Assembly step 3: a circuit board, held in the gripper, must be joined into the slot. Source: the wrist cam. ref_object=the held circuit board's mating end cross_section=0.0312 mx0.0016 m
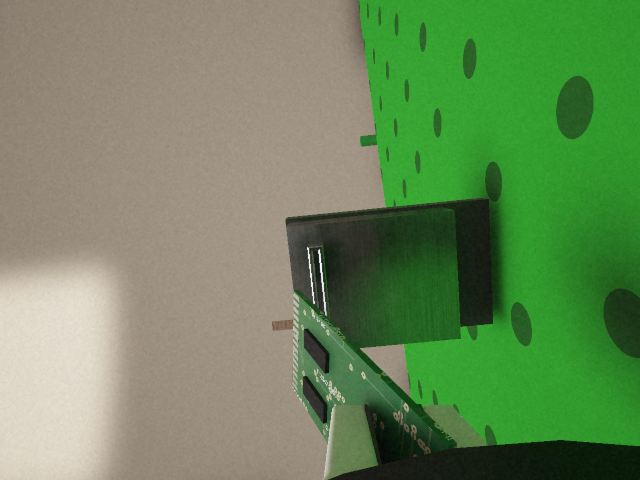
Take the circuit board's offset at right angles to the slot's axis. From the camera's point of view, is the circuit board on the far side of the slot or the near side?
The far side

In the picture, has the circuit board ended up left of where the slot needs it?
Yes

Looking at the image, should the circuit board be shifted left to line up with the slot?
No

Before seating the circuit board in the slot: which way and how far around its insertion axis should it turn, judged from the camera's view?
counterclockwise 6°

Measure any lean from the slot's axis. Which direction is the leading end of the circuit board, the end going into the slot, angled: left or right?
left

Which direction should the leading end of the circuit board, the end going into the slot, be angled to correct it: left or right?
right

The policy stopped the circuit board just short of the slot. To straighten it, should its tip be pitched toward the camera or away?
Its tip should be pitched away from the camera.

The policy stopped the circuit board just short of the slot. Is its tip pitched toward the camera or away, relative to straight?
Its tip is pitched toward the camera.

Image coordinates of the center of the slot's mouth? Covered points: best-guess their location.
(319, 290)

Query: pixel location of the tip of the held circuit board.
(295, 340)

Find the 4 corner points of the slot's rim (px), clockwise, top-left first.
(312, 251), (318, 251), (326, 328), (321, 328)

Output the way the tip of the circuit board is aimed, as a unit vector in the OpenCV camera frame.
[-0.43, -0.27, 0.86]

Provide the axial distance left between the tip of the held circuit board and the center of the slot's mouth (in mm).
46

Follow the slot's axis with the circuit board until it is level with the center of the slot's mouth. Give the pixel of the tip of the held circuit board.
(302, 293)
